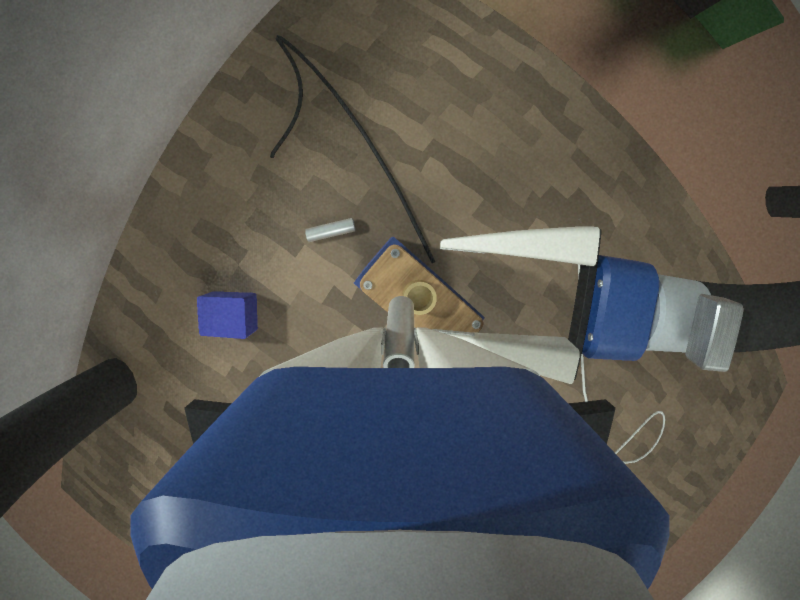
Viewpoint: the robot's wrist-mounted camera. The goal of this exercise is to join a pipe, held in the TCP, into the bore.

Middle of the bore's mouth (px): (420, 298)
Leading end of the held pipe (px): (401, 306)
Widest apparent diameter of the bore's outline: 26 px
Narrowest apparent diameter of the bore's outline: 25 px
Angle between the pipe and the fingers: 22 degrees
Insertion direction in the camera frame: [-0.04, -0.17, 0.98]
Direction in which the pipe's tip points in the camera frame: [0.03, -0.52, 0.85]
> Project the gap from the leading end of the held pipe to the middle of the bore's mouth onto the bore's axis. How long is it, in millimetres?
Can't tell exactly when looking along the axis: about 21 to 43 mm. A look from the side would help.
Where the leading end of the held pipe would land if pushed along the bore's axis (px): (399, 298)
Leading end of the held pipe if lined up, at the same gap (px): (425, 307)
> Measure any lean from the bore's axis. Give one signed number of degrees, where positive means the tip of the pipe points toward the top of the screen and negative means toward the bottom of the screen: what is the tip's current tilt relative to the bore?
22
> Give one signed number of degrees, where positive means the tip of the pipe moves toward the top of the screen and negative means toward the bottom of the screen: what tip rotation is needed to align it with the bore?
-22
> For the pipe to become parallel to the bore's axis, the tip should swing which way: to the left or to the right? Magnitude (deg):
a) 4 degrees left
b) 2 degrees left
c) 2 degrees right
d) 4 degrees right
a
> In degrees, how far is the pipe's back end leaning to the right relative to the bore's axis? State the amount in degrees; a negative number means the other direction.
-4
